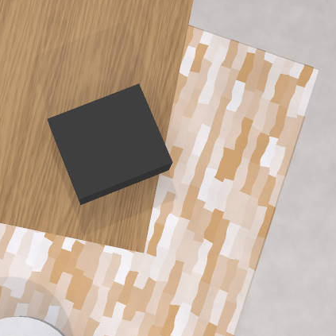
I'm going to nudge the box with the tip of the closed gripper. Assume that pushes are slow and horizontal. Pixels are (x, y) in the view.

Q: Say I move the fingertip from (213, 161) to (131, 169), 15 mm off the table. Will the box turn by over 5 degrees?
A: Yes.
